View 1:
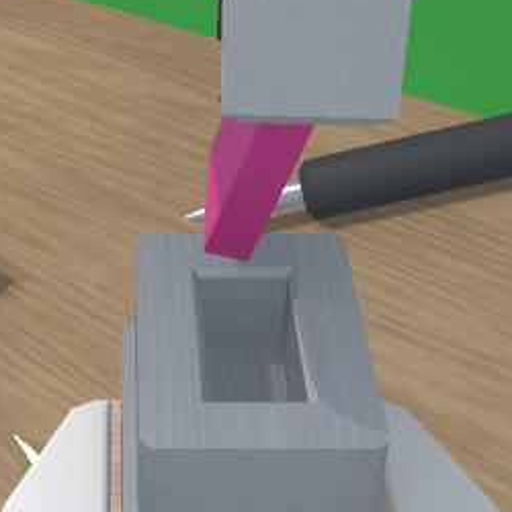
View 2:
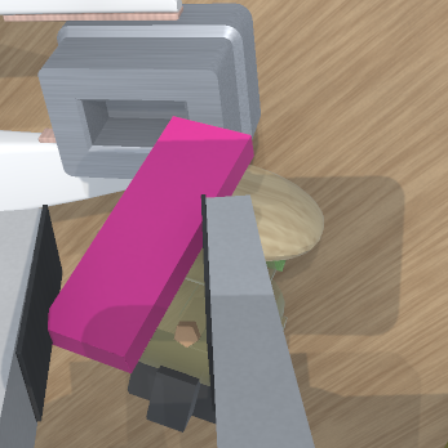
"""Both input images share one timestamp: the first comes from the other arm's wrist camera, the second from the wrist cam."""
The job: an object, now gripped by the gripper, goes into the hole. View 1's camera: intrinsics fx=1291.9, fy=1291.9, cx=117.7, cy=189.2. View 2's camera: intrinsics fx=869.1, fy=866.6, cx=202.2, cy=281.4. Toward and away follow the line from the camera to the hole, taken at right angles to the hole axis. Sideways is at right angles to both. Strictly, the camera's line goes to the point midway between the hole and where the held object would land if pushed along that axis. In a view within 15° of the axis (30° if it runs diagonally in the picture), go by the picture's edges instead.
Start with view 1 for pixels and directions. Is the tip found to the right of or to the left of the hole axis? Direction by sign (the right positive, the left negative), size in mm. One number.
-3.4
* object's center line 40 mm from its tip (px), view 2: (102, 319)
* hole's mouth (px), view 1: (250, 330)
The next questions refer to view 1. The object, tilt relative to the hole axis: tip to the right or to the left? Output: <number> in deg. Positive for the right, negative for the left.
-14
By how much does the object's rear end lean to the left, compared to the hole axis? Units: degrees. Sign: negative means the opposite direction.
-14
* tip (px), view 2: (213, 135)
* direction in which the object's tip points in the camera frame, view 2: [0.43, -0.78, 0.46]
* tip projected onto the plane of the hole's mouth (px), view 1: (225, 237)
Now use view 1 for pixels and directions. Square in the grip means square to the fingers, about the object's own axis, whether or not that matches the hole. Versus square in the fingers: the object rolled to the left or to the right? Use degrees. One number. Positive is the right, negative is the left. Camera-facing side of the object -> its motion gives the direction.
6
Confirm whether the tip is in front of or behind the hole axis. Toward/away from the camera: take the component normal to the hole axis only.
behind
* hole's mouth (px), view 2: (135, 127)
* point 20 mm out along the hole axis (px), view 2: (99, 191)
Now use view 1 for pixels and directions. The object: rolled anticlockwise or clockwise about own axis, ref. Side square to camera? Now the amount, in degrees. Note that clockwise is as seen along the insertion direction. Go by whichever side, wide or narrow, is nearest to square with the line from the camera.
anticlockwise, 16 deg
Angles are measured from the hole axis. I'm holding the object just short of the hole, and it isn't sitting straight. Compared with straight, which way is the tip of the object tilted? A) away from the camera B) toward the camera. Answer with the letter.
A
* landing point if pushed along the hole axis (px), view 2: (219, 122)
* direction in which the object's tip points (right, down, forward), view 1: [-0.22, 0.64, 0.73]
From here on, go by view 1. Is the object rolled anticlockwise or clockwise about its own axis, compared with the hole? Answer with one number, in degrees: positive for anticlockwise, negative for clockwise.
-4
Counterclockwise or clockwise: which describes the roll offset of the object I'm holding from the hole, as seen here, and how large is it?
Clockwise, 4°.
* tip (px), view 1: (227, 205)
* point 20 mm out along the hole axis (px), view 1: (263, 170)
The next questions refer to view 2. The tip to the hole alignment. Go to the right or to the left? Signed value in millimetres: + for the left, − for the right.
13.1
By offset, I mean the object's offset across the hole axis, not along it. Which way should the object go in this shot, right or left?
It should go left.
